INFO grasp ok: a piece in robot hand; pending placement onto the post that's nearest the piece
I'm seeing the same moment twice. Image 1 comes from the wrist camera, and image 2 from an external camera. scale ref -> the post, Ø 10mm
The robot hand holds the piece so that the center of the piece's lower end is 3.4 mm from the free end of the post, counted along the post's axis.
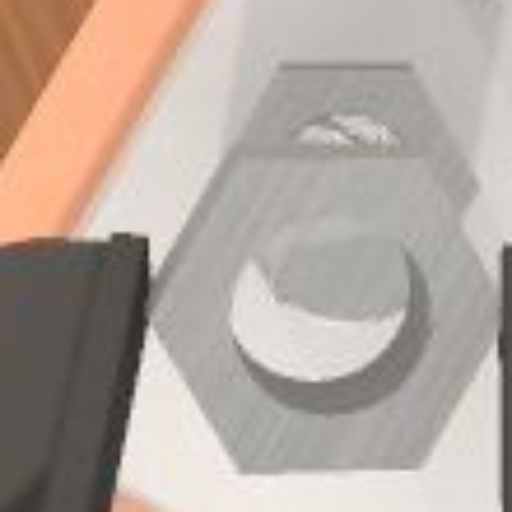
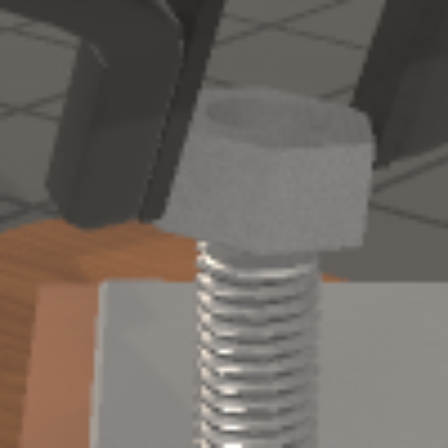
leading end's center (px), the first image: (316,288)
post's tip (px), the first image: (348,243)
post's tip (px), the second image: (261,250)
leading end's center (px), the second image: (256,221)
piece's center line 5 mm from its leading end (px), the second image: (263,160)
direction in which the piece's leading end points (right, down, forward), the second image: [-0.12, 0.96, 0.26]
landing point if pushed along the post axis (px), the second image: (255,262)
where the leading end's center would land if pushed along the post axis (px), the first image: (317,278)
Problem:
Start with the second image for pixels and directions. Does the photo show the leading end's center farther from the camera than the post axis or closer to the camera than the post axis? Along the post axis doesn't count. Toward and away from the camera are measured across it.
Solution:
closer
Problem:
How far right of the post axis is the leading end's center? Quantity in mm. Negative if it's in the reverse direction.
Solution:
-0.5
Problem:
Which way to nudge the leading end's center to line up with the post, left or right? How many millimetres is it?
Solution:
0.5 mm right
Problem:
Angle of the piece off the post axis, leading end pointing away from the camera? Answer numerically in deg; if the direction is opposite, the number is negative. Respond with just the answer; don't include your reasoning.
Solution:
-3
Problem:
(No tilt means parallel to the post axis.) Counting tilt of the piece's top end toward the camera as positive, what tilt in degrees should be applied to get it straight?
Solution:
3°
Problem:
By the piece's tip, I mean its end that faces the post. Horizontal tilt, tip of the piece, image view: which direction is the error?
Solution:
Left
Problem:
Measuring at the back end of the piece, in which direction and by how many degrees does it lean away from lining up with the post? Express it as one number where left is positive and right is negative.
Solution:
-5°
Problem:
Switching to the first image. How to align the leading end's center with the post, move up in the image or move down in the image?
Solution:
up
